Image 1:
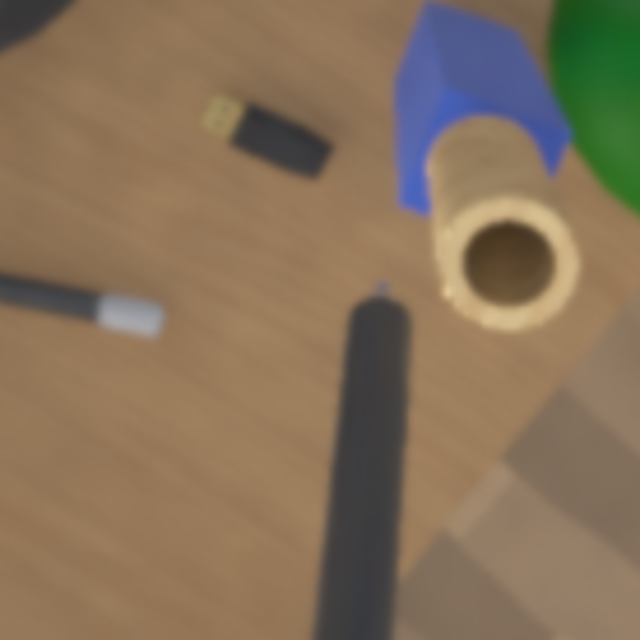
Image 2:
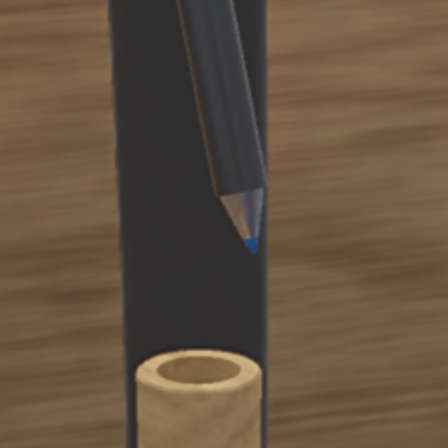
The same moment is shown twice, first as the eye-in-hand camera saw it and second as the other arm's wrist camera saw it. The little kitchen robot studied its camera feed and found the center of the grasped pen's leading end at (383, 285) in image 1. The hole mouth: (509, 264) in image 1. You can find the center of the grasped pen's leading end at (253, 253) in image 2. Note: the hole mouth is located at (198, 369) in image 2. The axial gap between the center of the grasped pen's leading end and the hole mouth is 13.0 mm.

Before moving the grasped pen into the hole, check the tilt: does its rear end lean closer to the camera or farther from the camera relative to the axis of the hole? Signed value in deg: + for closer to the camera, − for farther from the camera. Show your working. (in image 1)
If it were straight, the grasped pen would be seen about 16° from end-on
It's seen about 30° from end-on
Its rear end leans 30 - 16 = 14° farther from the camera, so its leading end points closer to the camera
Final answer: -14

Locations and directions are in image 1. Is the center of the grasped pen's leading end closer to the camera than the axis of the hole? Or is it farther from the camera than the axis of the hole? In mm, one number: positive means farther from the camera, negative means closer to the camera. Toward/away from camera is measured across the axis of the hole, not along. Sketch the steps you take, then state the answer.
Image 1: leading end at (383, 285), hole at (509, 264)
Image 2: leading end at (253, 253), hole at (198, 369)
Let g be the gap along the axis, d the offset away from image 1's camera, and s the offset to the right in image 1
s ≈ -14.9 mm
In image 1 it looks -0.7 mm out along the axis: 0.27 g + 0.96 d + 0.12 s = -0.7
In image 2 it looks 16.6 mm out along the axis: 0.94 g + 0.13 d - 0.31 s = 16.6
Solving: g = 13.1 mm, d = -2.6 mm
Final answer: -2.6

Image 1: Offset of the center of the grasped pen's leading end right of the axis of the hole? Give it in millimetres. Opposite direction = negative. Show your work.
Leading end at (383, 285), hole at (509, 264)
Gap along the axis ≈ 13.0 mm
Pushed straight in, it lands at (383, 256)
Its miss has a component of 123.8 px left
Scale that way ≈ 8.32 px/mm
Offset = 123.8 / 8.32 = 14.9 mm
Final answer: -14.9
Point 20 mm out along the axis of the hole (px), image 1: (520, 310)
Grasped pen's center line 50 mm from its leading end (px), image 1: (360, 547)
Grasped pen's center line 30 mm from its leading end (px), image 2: (212, 43)
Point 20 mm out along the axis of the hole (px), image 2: (197, 229)
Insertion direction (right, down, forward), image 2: [0.06, 0.94, 0.34]
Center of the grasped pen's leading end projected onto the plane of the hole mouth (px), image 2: (253, 339)
